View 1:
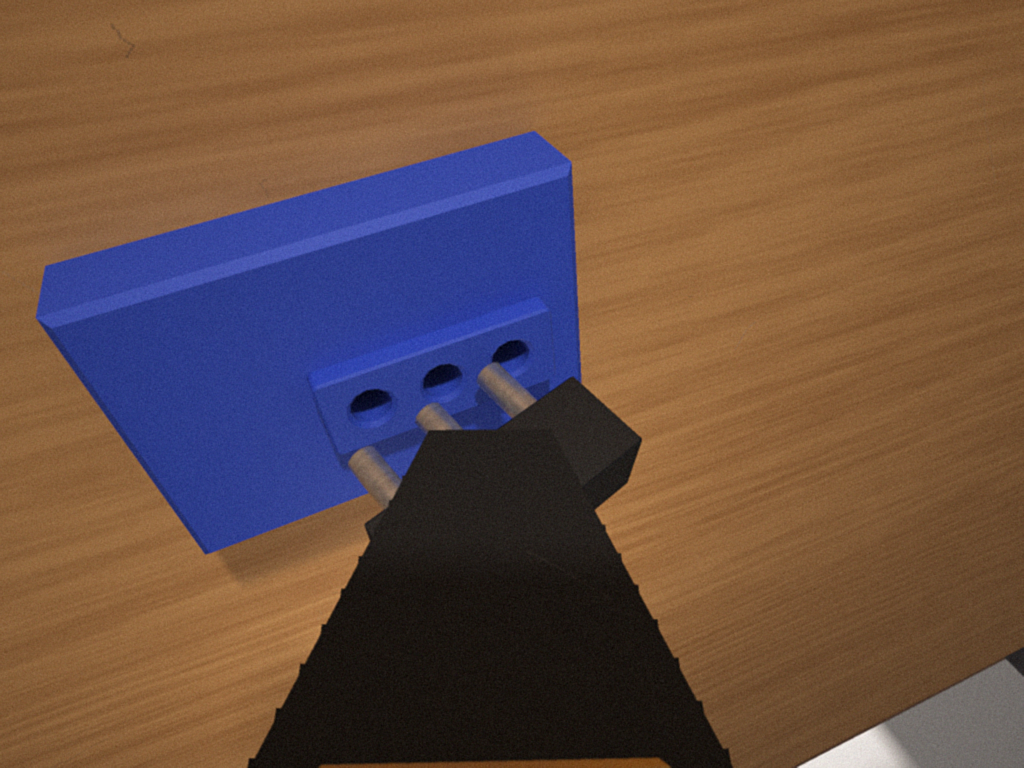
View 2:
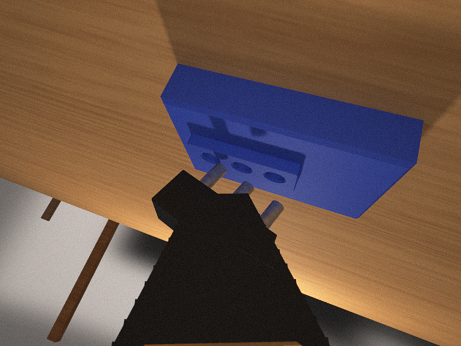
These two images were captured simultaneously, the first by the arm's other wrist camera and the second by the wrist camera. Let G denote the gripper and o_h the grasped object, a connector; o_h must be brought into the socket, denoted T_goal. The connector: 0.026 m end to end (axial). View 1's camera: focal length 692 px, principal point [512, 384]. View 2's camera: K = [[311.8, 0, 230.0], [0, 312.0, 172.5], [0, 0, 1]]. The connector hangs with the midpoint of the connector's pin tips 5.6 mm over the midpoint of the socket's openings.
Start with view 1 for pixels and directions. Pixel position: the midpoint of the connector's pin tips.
[427, 414]

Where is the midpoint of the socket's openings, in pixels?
[444, 383]

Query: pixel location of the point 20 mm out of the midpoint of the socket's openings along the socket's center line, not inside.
[488, 468]

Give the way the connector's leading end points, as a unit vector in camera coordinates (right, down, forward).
[-0.65, -0.63, 0.43]

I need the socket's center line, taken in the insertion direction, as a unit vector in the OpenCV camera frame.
[-0.38, -0.60, 0.70]

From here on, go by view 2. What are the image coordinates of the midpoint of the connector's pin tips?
[248, 186]

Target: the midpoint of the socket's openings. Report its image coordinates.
[241, 167]

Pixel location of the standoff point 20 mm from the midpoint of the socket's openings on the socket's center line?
[221, 220]

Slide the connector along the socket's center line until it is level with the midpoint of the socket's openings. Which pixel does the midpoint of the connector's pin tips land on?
[253, 171]

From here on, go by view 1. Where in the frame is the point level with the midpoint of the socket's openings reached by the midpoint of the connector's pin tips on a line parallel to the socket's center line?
[417, 391]

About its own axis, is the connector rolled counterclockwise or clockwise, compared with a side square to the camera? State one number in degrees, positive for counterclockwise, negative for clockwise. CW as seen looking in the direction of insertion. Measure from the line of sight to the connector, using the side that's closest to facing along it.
-18.2

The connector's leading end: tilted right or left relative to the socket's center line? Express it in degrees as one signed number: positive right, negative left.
-14.7

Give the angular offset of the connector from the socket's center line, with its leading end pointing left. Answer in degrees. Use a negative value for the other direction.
14.7

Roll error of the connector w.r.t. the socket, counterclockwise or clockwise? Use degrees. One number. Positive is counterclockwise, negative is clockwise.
0.0

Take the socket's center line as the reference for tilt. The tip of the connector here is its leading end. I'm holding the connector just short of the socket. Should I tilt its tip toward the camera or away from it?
Away from the camera.

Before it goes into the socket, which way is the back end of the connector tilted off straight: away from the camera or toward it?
The back end is tilted 16.7° away from the camera.

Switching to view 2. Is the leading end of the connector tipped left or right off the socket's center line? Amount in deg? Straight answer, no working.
19.5° right

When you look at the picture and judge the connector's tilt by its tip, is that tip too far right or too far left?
The tip is too far right.

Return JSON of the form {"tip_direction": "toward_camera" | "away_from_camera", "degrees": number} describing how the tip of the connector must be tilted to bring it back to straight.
{"tip_direction": "toward_camera", "degrees": 10.7}

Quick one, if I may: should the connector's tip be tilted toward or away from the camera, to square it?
Toward
